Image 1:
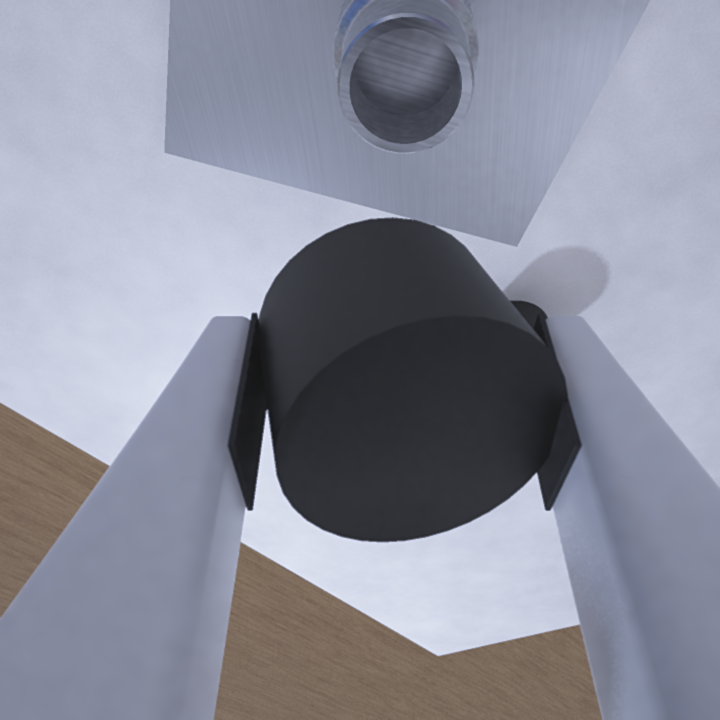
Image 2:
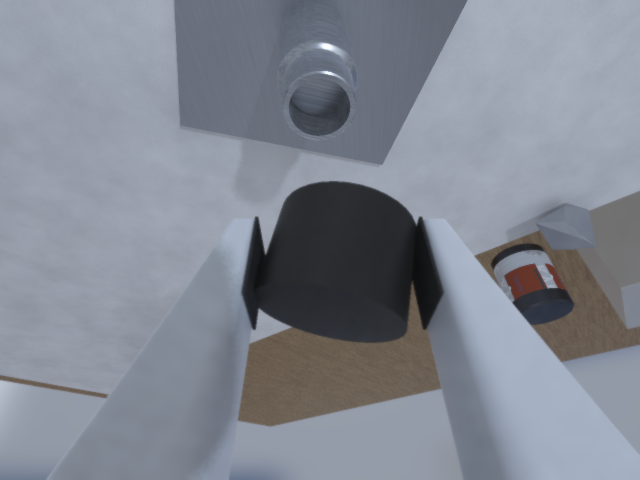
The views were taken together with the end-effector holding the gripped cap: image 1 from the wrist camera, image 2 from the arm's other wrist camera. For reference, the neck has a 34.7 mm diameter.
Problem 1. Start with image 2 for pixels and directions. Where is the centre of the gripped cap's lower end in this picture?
(347, 225)
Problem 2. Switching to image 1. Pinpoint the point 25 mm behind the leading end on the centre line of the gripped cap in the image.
(419, 427)
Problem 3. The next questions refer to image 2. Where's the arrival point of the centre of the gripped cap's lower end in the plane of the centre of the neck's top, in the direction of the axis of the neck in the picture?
(330, 88)
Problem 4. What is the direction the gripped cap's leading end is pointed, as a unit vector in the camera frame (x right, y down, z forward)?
[0.22, -0.84, 0.49]
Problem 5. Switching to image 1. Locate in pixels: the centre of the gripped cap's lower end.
(376, 327)
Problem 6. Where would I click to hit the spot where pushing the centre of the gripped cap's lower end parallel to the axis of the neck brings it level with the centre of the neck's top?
(386, 127)
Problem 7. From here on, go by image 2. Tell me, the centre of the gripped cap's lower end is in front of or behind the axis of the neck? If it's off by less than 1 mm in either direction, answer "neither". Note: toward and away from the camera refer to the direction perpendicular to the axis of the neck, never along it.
In front
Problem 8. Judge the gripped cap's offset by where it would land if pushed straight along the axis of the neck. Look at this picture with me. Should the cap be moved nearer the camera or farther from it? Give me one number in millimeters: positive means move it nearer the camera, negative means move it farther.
-9 mm
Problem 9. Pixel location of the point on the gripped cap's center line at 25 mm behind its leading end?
(330, 304)
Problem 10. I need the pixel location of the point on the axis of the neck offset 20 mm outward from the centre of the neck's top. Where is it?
(321, 135)
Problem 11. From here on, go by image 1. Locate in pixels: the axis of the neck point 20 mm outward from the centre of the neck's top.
(405, 123)
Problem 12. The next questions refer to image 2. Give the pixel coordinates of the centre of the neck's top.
(319, 109)
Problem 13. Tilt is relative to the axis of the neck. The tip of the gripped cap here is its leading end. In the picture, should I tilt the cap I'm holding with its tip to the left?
Yes
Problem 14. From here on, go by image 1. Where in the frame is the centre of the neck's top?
(405, 89)
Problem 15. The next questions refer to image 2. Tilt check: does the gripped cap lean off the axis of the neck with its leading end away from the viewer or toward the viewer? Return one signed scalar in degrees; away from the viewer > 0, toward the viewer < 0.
-6
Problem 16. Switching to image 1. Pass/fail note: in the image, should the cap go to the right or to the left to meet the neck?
To the right
